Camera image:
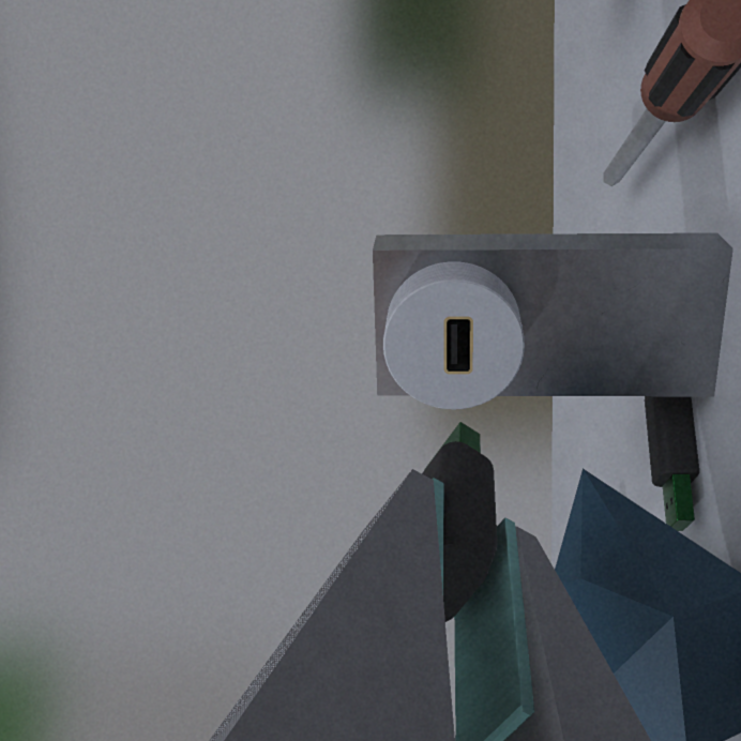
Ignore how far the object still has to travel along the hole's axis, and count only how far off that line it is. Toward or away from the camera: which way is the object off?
Away from the camera
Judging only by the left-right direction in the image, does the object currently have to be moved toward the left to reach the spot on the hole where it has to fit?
No
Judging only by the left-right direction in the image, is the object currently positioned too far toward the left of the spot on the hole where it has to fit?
Yes
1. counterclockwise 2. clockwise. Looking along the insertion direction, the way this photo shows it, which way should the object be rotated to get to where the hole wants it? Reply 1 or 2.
1
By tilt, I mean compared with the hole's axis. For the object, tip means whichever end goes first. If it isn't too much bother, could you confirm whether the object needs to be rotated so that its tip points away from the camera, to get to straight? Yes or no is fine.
No
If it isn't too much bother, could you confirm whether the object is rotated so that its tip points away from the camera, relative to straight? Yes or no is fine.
Yes
